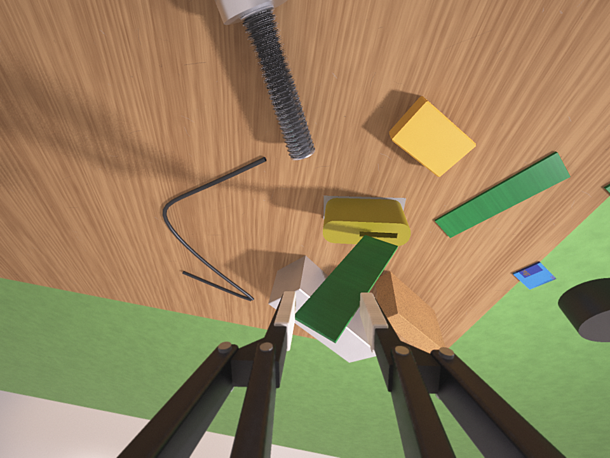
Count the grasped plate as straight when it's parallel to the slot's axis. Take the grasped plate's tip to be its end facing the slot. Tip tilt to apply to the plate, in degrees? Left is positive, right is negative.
+26°
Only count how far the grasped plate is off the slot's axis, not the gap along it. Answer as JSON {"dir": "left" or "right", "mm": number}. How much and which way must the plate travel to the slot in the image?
{"dir": "left", "mm": 1.1}
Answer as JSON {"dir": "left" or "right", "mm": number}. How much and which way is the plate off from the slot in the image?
{"dir": "right", "mm": 1.1}
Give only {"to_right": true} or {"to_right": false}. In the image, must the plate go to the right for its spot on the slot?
{"to_right": false}
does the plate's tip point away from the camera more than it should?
yes
